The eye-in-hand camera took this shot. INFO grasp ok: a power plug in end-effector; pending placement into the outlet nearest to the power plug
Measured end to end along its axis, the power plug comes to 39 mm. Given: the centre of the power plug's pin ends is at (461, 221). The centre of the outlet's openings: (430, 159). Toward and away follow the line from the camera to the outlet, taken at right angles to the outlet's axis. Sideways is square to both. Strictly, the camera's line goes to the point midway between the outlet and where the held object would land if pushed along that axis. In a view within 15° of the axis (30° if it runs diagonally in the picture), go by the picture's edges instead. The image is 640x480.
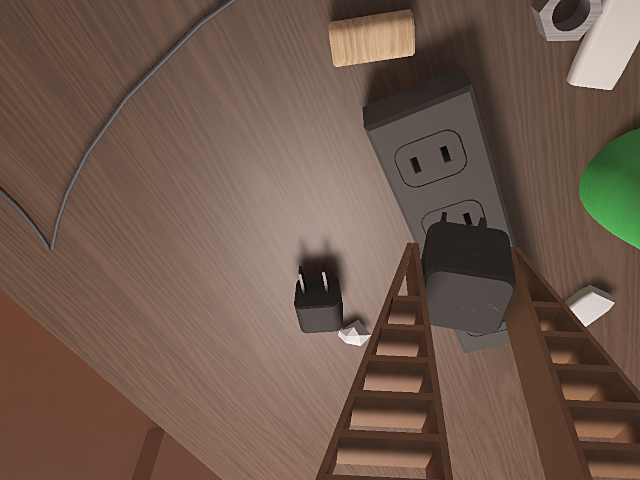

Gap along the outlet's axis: 42.3 mm
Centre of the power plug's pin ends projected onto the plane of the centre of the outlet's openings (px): (442, 158)
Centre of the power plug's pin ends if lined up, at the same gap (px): (447, 222)
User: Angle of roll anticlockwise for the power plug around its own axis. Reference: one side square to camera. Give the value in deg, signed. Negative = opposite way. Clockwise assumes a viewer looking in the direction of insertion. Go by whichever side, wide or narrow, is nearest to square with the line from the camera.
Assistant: -13
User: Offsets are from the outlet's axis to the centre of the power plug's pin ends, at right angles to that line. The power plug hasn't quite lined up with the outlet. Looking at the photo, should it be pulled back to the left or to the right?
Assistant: It should be pulled back to the left.
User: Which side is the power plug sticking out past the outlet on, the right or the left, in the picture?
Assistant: right
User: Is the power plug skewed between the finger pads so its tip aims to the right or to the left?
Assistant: Right
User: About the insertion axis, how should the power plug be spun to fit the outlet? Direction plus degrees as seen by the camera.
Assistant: CCW 27°
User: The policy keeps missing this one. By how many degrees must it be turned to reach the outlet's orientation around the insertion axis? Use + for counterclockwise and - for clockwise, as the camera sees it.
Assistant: 27°
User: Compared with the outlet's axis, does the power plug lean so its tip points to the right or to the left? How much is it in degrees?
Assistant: 9° right
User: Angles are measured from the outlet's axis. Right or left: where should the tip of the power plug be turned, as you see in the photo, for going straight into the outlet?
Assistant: left
